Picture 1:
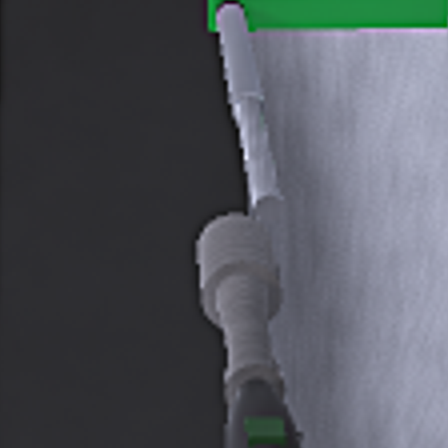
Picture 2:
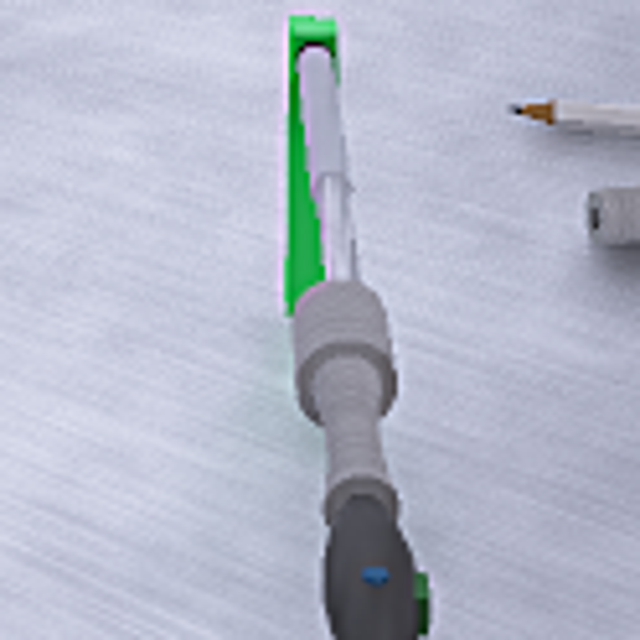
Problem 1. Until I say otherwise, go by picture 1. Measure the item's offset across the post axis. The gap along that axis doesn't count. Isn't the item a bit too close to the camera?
No
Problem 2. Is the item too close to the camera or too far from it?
Too far
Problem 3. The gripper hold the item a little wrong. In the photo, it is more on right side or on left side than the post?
Left side
